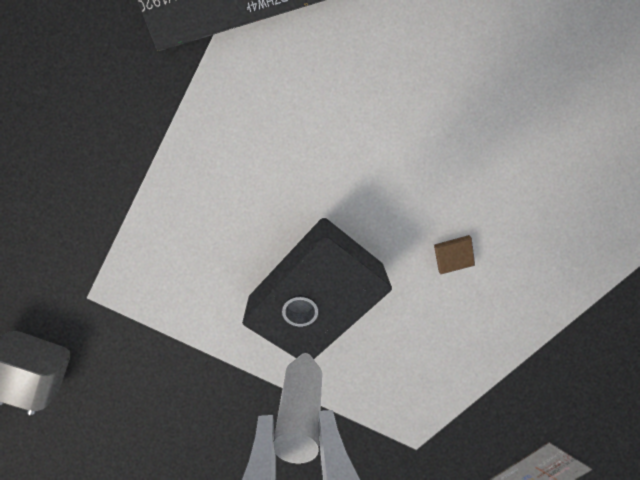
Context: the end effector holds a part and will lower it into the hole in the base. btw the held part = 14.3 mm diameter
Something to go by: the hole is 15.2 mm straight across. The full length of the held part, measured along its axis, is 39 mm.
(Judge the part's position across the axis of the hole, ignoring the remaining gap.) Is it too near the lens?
Yes
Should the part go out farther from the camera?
Yes
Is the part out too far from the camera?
No
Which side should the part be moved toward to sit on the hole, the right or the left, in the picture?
left
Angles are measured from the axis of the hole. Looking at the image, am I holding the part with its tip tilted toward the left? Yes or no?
No
